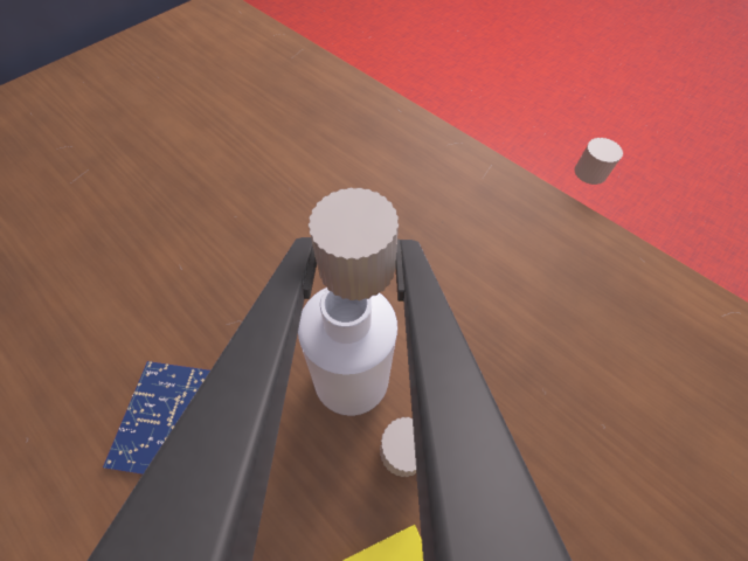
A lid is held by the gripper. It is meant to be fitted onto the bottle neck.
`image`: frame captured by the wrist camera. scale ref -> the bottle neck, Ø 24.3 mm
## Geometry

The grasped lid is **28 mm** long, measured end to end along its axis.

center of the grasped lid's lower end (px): (356, 266)
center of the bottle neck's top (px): (345, 303)
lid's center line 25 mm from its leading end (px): (353, 226)
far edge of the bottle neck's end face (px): (345, 281)
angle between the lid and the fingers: 66.0 degrees
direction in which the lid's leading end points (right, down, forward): [0.02, 0.51, 0.86]
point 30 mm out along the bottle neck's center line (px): (343, 268)
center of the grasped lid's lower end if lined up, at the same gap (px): (342, 258)
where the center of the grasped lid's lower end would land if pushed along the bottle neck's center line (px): (357, 310)
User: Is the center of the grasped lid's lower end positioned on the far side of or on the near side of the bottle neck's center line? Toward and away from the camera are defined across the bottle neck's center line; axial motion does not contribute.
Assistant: near side
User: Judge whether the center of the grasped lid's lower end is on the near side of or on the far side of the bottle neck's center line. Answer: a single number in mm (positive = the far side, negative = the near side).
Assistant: -4.0
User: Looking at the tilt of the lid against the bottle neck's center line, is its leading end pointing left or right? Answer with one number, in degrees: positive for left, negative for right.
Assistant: -1.7
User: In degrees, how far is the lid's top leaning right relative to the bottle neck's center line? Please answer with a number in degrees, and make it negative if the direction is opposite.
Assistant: -1.7
